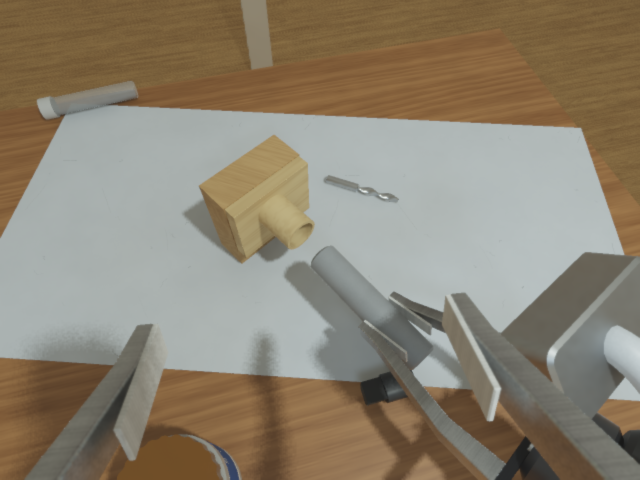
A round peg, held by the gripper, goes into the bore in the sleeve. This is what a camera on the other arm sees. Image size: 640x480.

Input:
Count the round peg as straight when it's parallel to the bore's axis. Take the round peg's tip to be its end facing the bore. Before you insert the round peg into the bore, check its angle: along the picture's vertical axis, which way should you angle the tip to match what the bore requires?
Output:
Down

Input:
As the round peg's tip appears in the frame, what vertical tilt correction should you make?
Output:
Tip tilted down

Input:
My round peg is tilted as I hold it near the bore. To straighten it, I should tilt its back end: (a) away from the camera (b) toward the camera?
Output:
b

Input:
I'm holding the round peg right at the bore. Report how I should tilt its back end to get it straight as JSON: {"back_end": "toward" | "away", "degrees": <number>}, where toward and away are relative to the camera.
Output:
{"back_end": "toward", "degrees": 1.8}

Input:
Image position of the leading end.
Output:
[320, 255]

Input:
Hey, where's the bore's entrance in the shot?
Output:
[301, 235]

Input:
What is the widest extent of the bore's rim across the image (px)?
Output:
31 px

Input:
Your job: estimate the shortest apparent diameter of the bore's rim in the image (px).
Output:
12 px

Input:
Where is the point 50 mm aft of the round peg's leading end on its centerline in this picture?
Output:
[365, 300]

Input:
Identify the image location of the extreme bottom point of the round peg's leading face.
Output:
[311, 264]

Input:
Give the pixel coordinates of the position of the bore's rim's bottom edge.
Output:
[291, 246]

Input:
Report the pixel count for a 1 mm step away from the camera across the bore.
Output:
0.5

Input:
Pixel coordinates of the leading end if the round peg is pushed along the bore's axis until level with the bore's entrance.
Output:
[300, 237]
